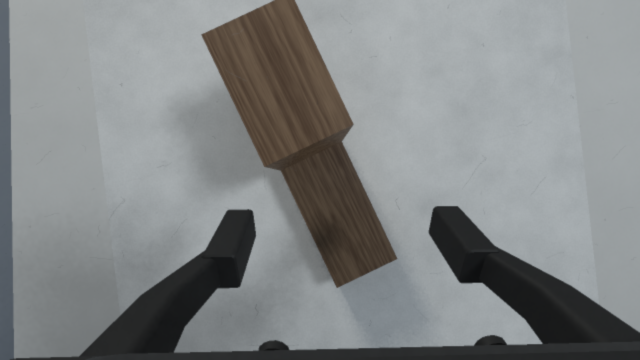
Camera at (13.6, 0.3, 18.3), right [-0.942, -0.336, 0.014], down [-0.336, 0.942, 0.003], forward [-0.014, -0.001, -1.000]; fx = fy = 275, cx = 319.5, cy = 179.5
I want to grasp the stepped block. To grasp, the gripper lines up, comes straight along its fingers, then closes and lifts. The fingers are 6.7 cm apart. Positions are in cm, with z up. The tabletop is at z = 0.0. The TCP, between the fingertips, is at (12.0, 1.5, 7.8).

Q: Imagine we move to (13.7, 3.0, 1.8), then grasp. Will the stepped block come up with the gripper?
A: No

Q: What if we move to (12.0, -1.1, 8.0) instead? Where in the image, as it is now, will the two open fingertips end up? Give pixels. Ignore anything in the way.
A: (277, 158) and (455, 156)

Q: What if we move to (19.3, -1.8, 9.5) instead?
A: (59, 56) and (273, 55)
